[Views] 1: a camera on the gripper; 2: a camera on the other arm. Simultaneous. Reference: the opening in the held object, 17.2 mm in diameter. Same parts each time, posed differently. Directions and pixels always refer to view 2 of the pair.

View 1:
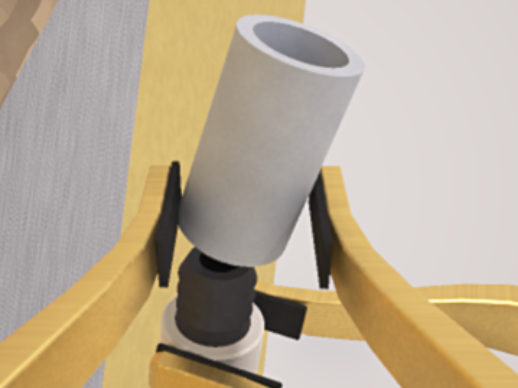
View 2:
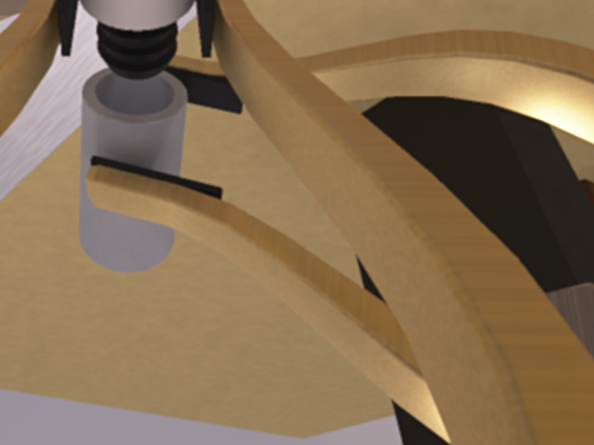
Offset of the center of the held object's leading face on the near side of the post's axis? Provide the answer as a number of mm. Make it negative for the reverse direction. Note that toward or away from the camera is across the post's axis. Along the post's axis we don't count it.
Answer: 1.7

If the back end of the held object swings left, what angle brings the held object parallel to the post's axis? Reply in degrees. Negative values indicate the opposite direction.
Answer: -2.9
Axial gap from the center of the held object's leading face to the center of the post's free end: 8.0 mm

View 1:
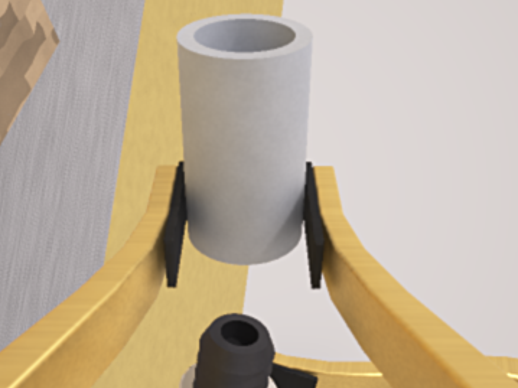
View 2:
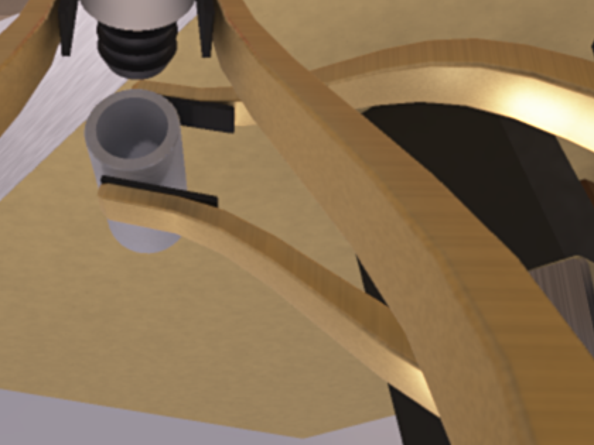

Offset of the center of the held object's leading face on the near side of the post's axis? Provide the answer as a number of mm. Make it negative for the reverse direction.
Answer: -2.9

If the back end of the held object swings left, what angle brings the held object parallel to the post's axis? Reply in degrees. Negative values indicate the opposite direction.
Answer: 6.2
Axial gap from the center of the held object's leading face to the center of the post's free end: 24.3 mm

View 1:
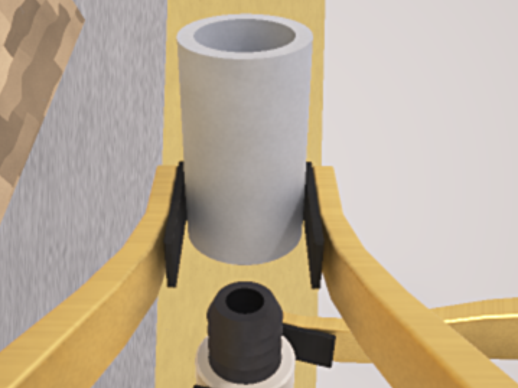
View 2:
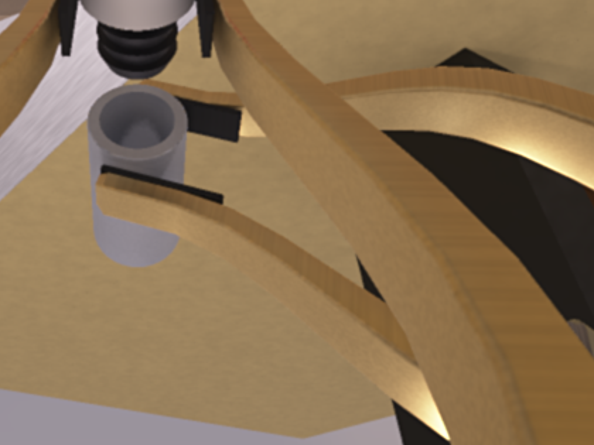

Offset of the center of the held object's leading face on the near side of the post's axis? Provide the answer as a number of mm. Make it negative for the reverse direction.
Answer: 0.0

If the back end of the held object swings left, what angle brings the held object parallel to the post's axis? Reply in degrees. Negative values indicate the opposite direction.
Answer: 0.0
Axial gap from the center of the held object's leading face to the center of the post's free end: 18.4 mm

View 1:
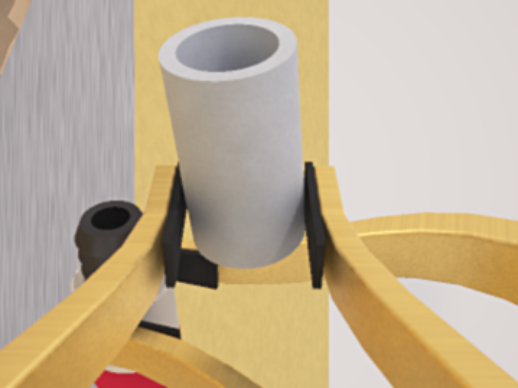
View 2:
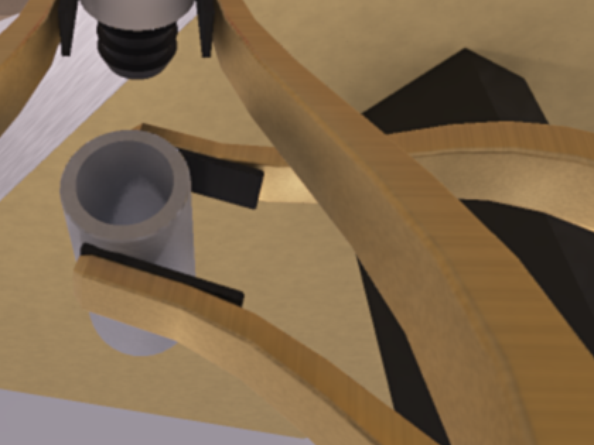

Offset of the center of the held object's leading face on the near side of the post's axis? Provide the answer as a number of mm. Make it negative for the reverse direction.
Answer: 30.1

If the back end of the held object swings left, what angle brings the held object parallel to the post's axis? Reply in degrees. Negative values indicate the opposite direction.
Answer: 4.7
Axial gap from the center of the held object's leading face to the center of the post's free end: 1.1 mm
